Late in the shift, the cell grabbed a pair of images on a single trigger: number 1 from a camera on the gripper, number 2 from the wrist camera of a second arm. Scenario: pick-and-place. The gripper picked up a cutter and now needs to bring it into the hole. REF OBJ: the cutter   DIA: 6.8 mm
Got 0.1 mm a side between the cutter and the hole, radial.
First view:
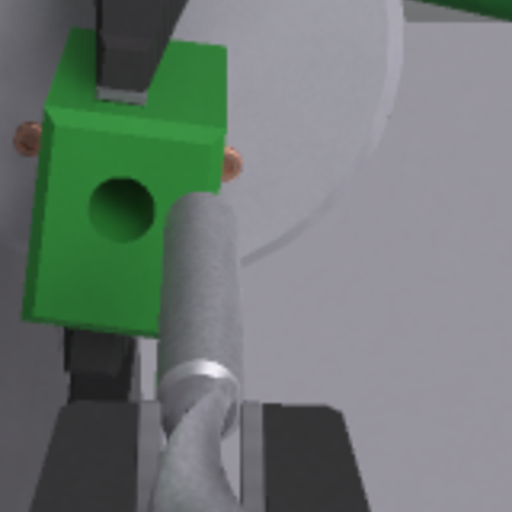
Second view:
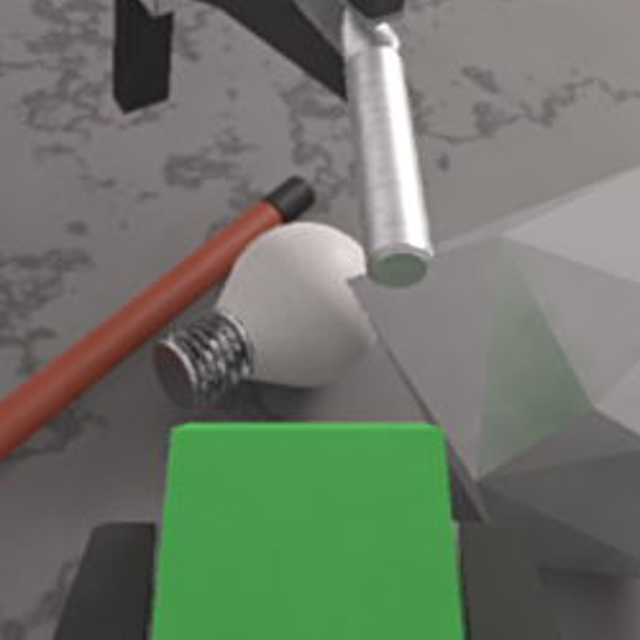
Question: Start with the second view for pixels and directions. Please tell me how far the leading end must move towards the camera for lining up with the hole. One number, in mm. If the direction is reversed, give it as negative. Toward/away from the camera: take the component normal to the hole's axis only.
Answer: -7.4
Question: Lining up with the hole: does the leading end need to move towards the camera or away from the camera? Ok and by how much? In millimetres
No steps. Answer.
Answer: 7.4 mm away
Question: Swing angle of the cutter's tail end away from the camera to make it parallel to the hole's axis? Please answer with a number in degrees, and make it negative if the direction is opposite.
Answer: +1
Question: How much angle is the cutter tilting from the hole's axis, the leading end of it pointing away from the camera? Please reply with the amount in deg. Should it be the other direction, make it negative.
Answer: +1
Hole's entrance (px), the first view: [121, 209]
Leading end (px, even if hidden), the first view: [201, 223]
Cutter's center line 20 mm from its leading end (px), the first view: [200, 337]
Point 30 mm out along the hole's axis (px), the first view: [97, 350]
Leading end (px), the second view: [400, 271]
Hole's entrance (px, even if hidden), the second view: [331, 478]
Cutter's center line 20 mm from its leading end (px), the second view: [381, 125]
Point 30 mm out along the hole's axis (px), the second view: [327, 226]
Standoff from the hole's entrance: 17.4 mm
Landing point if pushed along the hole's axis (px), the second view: [411, 428]
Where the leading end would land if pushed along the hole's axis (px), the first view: [204, 154]
